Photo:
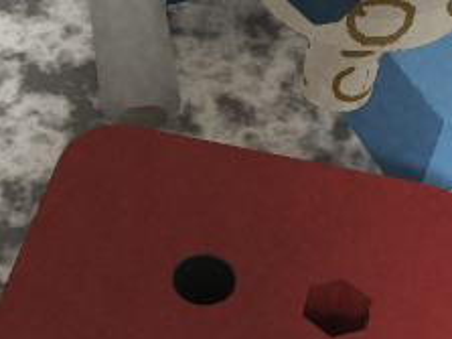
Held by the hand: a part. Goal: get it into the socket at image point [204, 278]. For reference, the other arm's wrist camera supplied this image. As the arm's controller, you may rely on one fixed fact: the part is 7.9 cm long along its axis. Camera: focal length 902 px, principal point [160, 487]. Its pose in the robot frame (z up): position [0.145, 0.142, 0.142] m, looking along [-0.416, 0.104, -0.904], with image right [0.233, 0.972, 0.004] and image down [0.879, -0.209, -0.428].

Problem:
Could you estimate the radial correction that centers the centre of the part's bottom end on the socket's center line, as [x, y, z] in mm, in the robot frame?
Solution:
[-3.9, -14.0, 0.0]

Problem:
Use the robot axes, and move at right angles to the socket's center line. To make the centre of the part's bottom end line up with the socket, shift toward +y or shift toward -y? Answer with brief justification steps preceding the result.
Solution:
Move to the right ≈ -14.5 mm, along [0.38, 0.92, 0.00]
Move away from the viewer ≈ -1.8 mm, along [-0.92, 0.38, 0.00]
y: -14.5 × 0.92 + -1.8 × 0.38 = -14.0 mm
=> -y

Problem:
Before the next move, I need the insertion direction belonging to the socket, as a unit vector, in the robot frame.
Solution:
[0.00, 0.00, -1.00]

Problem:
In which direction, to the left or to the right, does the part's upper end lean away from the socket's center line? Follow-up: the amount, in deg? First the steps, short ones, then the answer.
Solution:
Tip at [335, 88]
10 mm back along its center line: [352, 14]
If it were straight, that would be at [350, 16]
The difference has a component of 1.9 px to the right
At about 8.74 px/mm, that's 1.9 / 8.74 = 0.2 mm
Its upper end leans asin(0.2 / 10) = 1° that way, so its tip points to the left
=> 1 degree right

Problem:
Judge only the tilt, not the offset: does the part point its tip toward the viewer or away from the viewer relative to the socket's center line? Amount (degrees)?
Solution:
3 degrees toward

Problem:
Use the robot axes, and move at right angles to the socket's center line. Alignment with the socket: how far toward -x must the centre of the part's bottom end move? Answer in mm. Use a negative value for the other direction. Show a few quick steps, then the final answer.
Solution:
Move to the right ≈ -14.5 mm, along [0.38, 0.92, 0.00]
Move away from the viewer ≈ -1.8 mm, along [-0.92, 0.38, 0.00]
x: -14.5 × 0.38 + -1.8 × -0.92 = -3.9 mm
=> 3.9
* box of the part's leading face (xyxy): [301, 66, 368, 111]
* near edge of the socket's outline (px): [199, 303]
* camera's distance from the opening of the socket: 15.1 cm
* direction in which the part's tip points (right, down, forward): [-0.03, 0.47, 0.88]
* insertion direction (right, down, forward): [0.00, 0.43, 0.90]
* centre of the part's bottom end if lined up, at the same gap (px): [218, 85]
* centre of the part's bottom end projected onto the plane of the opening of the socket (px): [293, 281]
